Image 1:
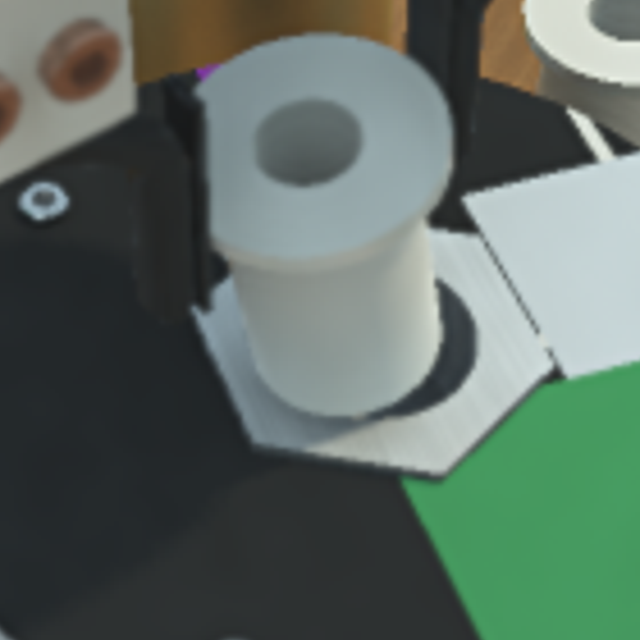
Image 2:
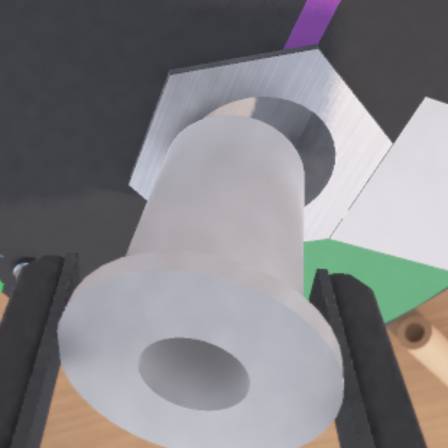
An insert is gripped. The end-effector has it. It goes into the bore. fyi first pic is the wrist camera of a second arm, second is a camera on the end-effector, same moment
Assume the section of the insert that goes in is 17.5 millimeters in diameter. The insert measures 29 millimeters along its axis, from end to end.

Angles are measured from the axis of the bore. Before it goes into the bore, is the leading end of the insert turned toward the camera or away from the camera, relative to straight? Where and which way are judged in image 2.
away
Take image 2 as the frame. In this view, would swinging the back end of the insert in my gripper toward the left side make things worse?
Yes
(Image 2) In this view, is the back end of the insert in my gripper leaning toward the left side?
Yes
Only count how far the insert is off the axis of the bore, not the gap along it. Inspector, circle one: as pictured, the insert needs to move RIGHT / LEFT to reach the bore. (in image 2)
Right
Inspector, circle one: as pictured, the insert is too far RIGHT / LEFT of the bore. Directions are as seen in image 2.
Left
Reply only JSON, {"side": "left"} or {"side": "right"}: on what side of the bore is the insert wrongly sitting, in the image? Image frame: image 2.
{"side": "left"}
